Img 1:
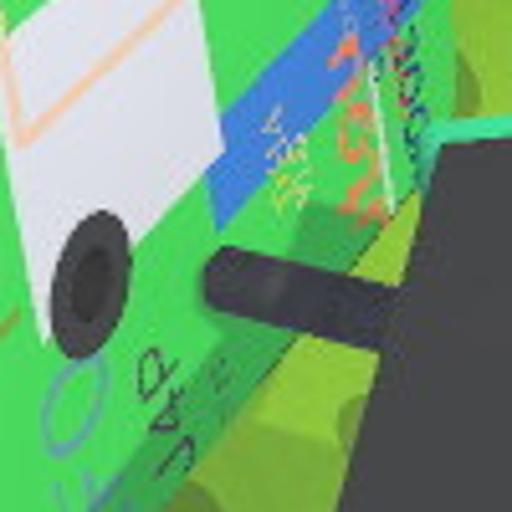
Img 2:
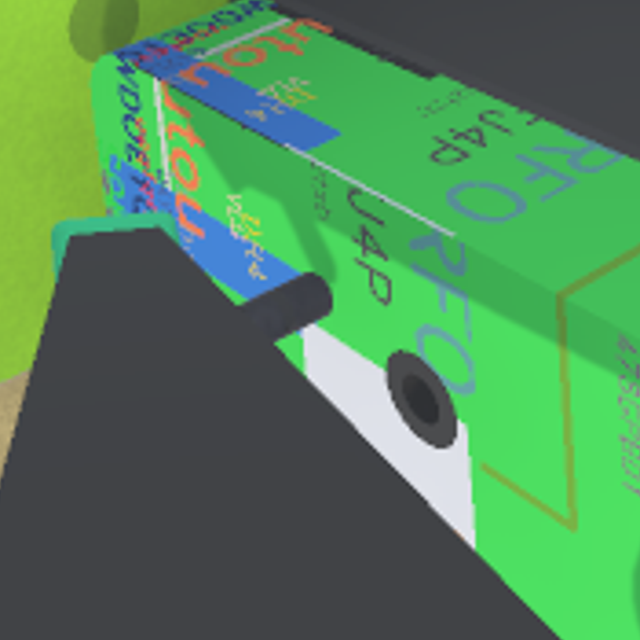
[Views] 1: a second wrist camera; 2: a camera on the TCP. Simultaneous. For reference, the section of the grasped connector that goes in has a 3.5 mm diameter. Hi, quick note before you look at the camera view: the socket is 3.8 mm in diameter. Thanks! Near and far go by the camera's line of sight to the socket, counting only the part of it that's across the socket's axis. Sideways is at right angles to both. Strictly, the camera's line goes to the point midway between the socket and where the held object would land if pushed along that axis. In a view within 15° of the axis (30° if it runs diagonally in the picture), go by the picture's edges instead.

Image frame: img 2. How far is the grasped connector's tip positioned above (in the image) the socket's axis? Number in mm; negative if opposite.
9.9

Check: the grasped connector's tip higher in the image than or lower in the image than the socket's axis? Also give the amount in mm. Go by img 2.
9.9 mm higher

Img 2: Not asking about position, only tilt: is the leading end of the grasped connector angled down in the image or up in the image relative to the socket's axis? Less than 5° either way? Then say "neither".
neither

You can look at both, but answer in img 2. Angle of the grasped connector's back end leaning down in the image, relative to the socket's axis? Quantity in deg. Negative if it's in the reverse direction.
-1
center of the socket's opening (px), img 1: (91, 284)
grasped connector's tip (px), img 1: (213, 275)
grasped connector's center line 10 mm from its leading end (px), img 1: (373, 316)
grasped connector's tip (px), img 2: (322, 291)
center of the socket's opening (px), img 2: (420, 399)
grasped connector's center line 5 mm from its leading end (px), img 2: (272, 315)
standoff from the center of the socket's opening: 1.1 mm
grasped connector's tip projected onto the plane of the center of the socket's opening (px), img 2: (333, 285)
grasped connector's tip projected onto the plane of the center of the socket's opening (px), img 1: (195, 272)
